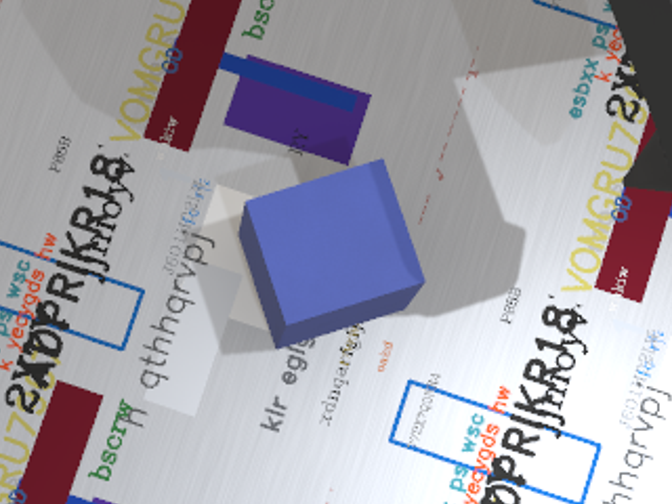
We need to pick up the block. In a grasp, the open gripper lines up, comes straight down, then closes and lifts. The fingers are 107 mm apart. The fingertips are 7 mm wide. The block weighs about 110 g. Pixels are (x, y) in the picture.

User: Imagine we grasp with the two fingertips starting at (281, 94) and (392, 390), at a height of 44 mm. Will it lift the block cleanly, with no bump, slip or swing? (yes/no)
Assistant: yes
